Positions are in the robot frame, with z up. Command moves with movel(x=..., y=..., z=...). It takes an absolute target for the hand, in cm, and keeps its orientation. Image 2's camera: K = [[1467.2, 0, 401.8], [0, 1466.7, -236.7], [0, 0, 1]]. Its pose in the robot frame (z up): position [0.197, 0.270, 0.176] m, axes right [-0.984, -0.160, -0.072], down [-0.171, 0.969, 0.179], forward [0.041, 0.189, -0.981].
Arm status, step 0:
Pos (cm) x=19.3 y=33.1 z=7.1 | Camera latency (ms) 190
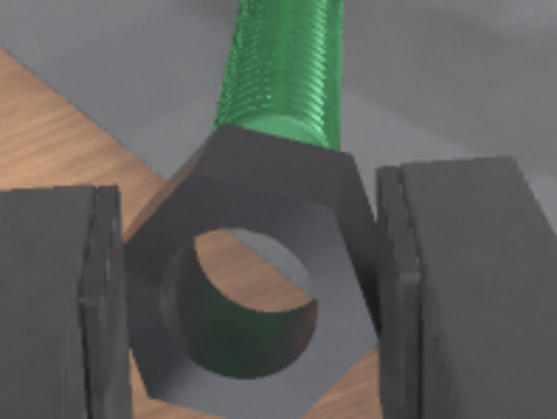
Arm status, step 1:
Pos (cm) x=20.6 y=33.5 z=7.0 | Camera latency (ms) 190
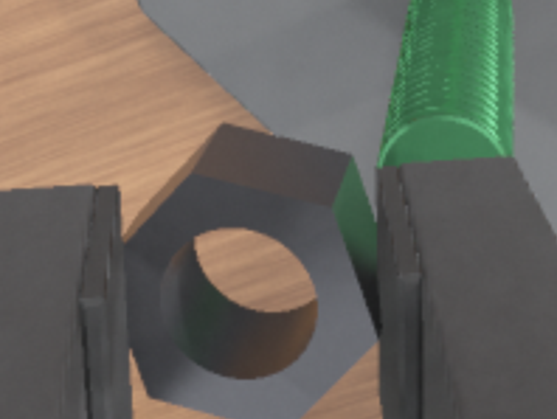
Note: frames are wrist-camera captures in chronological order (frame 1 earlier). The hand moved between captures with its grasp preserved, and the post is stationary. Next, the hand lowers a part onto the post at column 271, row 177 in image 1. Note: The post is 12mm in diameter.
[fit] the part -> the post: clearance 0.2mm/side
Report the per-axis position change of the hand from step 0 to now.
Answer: x=1.3 y=0.4 z=-0.1
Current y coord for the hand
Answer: 33.5
